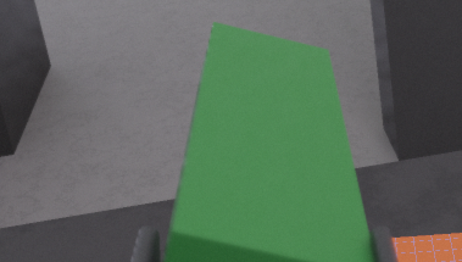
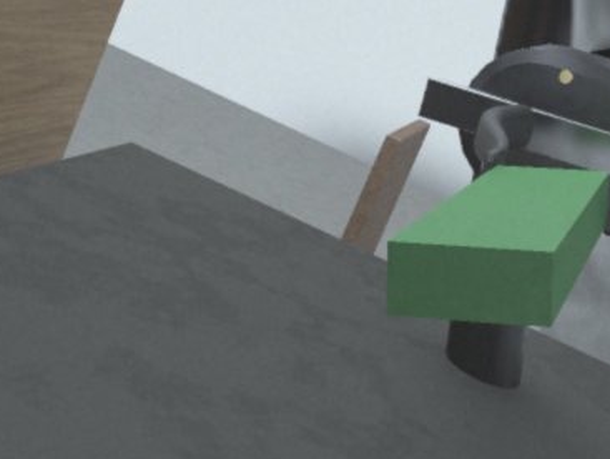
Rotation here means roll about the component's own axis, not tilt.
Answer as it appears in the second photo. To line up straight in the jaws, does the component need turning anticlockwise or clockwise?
Clockwise
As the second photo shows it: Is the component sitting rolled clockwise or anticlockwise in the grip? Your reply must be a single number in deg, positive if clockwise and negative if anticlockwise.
-14
